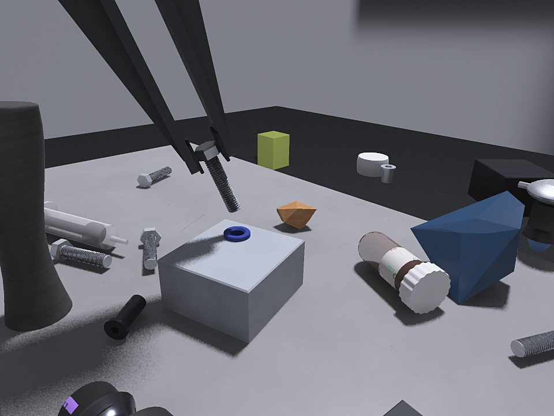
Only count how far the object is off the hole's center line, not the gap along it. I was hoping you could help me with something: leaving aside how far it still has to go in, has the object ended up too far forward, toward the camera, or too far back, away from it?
back

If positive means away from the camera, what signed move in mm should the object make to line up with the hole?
-4 mm

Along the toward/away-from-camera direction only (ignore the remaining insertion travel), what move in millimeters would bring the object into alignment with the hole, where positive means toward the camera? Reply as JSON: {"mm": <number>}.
{"mm": 4}

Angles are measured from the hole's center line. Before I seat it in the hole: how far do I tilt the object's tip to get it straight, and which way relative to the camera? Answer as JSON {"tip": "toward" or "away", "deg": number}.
{"tip": "toward", "deg": 4}

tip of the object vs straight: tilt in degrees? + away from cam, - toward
+4°

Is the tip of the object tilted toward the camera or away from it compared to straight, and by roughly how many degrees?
Away from the camera, 4°

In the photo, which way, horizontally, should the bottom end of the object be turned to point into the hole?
Left
